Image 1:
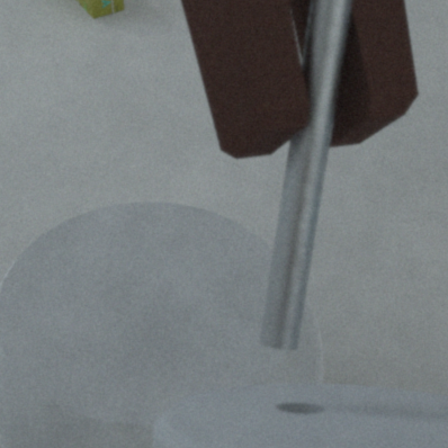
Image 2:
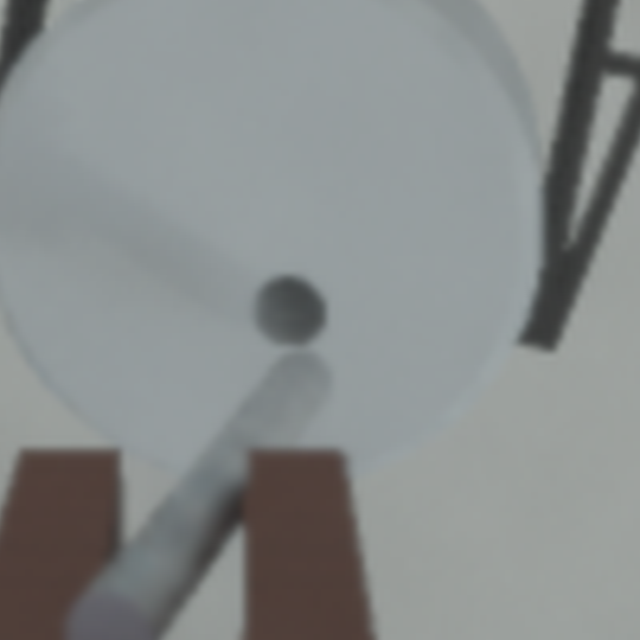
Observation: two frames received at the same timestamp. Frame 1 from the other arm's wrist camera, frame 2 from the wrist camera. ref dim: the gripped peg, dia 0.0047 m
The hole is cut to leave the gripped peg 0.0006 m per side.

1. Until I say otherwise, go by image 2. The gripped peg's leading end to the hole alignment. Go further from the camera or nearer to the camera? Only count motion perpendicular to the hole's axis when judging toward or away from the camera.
nearer
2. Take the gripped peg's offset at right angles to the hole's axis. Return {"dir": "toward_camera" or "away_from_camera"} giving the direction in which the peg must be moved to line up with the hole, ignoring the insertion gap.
{"dir": "toward_camera"}
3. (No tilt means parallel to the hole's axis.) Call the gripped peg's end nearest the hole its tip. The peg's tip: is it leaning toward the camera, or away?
away
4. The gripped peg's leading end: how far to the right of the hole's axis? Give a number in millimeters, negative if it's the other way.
2.5
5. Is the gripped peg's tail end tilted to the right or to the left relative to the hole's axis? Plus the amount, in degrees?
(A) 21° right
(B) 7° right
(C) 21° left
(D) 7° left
D
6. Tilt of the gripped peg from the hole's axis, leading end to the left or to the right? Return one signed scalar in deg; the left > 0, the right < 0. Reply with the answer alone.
-7
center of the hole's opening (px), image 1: (300, 408)
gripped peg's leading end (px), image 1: (278, 344)
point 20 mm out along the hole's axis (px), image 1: (302, 246)
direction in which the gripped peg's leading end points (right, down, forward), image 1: [-0.11, 0.98, 0.16]
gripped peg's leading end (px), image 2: (302, 379)
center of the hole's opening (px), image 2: (289, 311)
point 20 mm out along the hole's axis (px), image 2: (255, 414)
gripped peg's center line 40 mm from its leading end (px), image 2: (154, 576)
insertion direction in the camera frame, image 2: [0.13, -0.19, 0.97]
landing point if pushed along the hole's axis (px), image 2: (313, 342)
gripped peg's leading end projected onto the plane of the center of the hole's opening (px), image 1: (277, 404)
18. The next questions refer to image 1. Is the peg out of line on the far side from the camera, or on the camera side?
On the far side from the camera, 1.5 mm.
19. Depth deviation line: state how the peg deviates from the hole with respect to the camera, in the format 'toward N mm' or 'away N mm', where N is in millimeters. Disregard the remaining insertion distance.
away 1.5 mm
